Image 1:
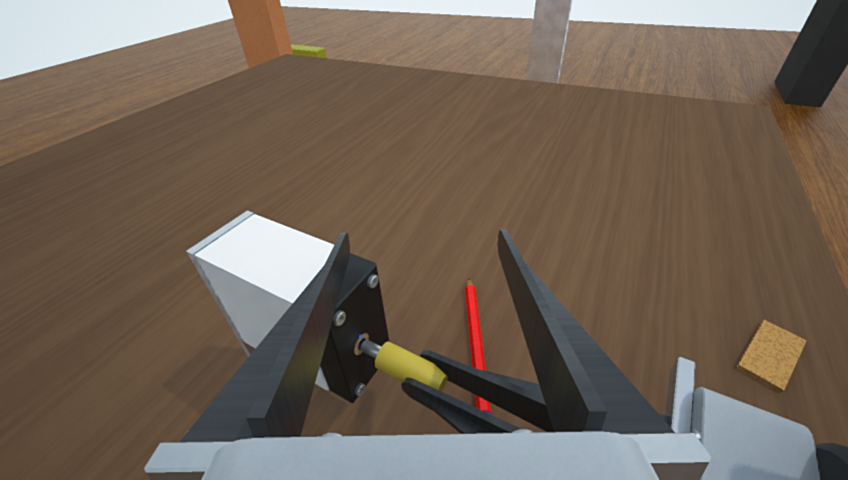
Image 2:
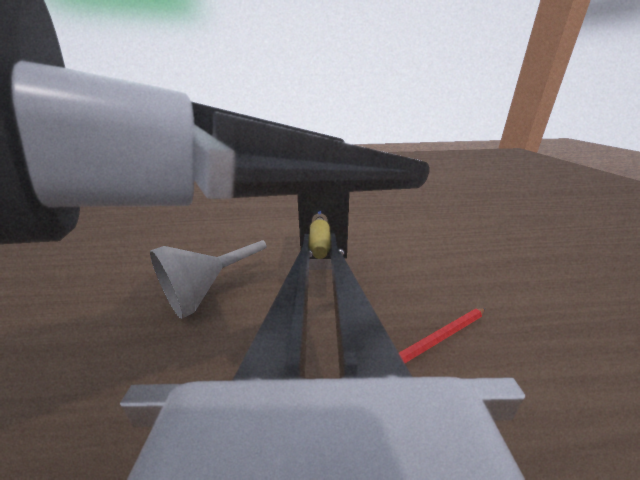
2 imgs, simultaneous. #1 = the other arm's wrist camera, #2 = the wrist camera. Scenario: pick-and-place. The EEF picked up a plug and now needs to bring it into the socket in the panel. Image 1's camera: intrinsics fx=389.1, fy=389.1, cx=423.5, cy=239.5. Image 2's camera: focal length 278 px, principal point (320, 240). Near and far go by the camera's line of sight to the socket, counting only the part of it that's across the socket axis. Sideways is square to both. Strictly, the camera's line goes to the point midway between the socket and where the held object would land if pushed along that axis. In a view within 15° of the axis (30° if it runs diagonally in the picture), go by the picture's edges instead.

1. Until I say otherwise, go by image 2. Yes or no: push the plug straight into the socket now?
Yes. It's lined up and straight, so guide it straight in.
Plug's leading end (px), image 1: (363, 344)
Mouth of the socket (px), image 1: (361, 344)
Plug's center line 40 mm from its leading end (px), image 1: (441, 384)
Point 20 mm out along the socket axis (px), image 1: (399, 362)
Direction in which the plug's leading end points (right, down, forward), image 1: [-0.86, -0.30, 0.41]
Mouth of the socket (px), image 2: (319, 220)
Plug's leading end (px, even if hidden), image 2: (319, 220)
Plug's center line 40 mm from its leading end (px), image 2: (319, 252)
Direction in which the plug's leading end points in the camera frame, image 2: [0.00, -0.48, 0.88]
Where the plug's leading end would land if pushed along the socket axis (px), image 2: (319, 220)
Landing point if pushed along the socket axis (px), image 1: (361, 343)
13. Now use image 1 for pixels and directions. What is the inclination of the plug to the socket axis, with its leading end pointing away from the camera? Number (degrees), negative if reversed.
+0.2
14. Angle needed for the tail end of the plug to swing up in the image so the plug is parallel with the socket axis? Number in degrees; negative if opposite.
+0.4
